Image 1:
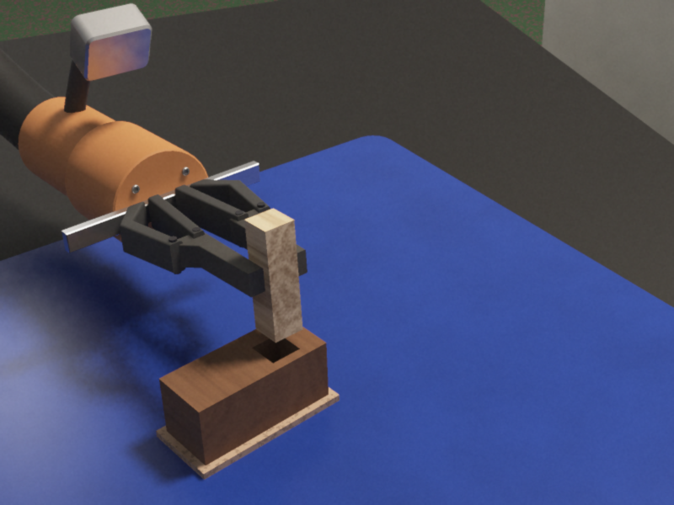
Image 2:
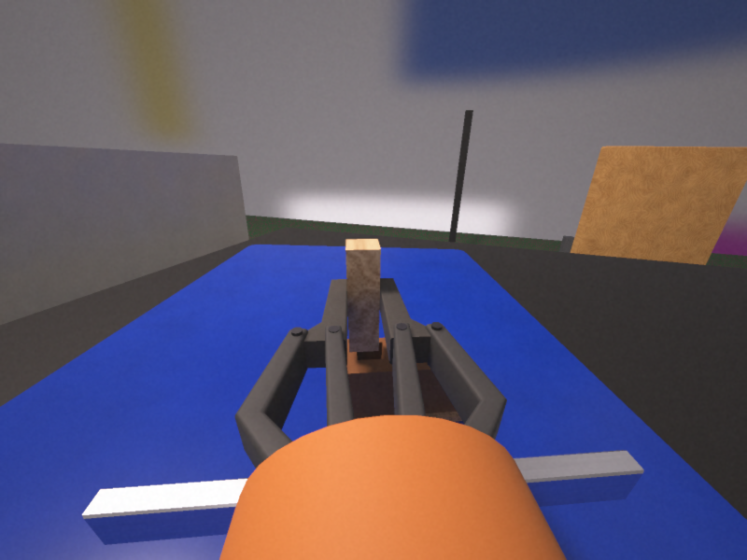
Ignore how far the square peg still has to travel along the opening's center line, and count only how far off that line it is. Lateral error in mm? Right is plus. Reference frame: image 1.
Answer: 2.5 mm

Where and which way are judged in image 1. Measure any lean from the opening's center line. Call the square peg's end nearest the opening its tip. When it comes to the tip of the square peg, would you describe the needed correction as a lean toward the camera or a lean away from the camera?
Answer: Away

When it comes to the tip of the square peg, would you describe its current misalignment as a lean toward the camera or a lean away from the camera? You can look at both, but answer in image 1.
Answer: Toward

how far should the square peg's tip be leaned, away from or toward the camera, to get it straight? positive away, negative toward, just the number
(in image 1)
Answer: +4°

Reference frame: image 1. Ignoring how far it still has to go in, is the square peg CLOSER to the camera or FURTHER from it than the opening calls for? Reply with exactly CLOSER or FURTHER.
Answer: FURTHER
